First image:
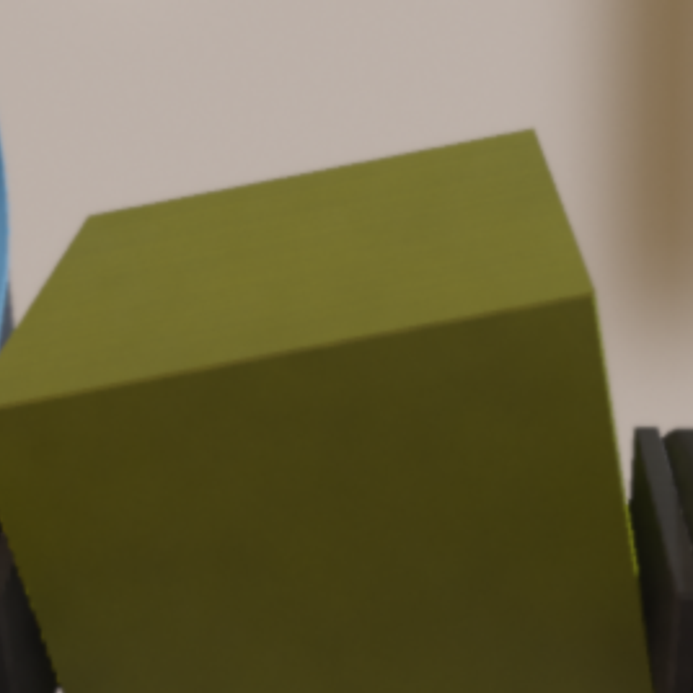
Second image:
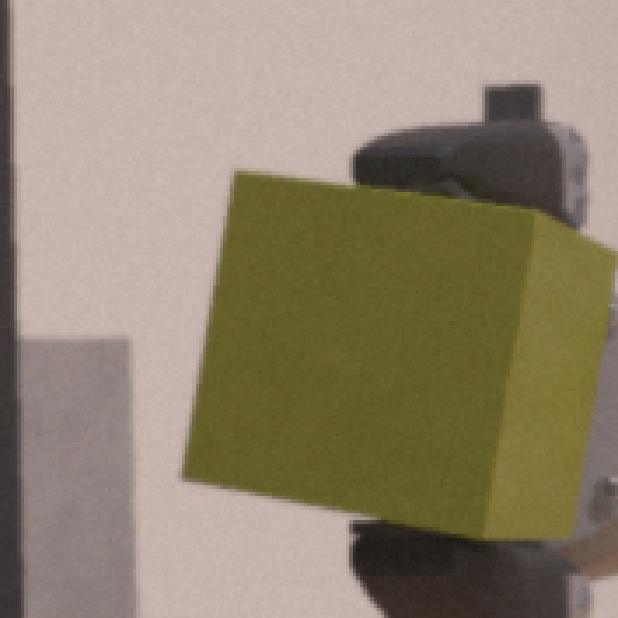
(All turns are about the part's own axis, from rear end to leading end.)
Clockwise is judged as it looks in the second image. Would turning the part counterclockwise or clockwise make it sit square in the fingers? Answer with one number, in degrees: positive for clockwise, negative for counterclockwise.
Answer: -11
